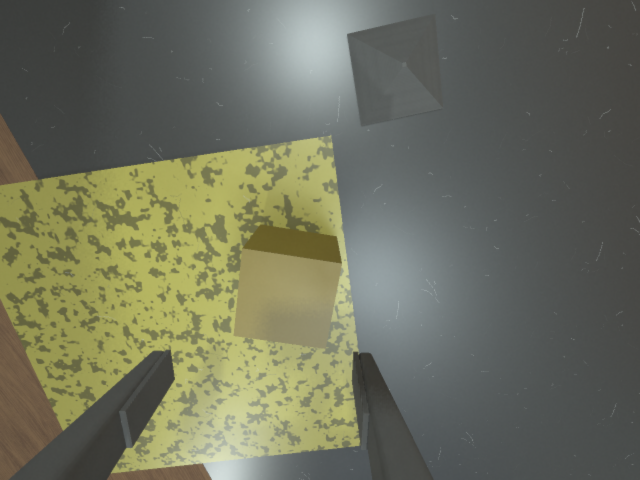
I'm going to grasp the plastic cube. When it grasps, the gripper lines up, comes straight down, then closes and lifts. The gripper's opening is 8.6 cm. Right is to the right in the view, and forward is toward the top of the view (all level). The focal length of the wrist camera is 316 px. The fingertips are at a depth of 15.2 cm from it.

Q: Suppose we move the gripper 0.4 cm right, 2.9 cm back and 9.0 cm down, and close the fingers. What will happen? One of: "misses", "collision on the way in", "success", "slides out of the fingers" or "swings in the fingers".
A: slides out of the fingers

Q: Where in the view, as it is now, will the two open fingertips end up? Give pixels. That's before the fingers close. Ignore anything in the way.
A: [234, 319] and [345, 321]

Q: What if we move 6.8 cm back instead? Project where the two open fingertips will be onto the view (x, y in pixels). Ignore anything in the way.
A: [189, 470] and [348, 471]

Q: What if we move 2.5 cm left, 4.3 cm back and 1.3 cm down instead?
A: [149, 414] and [303, 416]
